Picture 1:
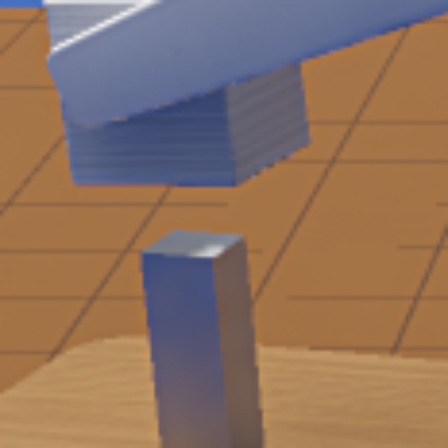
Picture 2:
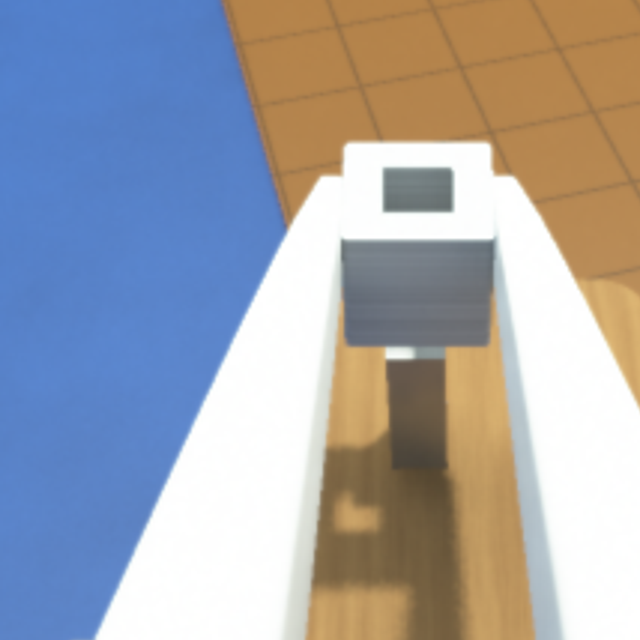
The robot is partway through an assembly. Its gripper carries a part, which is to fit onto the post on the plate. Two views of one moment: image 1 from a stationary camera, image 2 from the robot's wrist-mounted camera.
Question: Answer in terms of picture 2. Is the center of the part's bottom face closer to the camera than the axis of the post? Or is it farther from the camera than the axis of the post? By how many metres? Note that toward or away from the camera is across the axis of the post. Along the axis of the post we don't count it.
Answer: closer, 0.001 m

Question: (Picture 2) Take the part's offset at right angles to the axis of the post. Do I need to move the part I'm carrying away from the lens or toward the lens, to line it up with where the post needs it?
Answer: I need to move it away from the lens.

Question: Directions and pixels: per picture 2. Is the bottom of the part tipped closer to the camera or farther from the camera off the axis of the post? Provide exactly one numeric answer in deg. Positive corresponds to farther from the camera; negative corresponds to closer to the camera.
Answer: -3

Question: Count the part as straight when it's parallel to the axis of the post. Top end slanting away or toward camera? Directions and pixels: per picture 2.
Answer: away

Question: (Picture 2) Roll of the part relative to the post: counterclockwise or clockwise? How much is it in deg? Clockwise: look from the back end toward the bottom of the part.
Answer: 0°

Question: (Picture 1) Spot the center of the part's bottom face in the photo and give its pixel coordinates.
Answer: [193, 164]

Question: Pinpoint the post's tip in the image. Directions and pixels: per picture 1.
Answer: [193, 243]

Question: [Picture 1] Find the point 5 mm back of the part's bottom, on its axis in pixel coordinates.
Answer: [186, 115]

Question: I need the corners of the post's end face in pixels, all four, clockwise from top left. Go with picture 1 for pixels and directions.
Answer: [139, 252], [174, 229], [245, 235], [212, 258]

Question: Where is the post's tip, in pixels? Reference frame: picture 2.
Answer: [415, 336]

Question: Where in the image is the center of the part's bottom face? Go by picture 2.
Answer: [417, 297]

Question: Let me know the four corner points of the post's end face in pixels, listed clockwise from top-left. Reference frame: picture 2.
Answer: [385, 314], [444, 313], [445, 358], [385, 359]

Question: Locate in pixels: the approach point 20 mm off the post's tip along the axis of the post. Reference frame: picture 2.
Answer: [410, 229]

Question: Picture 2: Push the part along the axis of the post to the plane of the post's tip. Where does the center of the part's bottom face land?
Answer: [419, 339]

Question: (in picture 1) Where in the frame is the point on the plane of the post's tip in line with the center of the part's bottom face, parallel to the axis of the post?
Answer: [201, 242]
